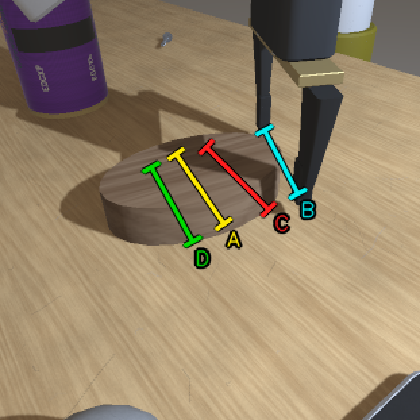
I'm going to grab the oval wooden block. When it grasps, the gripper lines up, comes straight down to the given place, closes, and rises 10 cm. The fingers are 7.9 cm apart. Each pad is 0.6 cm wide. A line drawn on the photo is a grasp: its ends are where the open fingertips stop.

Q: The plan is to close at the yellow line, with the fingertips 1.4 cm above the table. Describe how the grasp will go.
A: It's held firmly, and lifts cleanly.
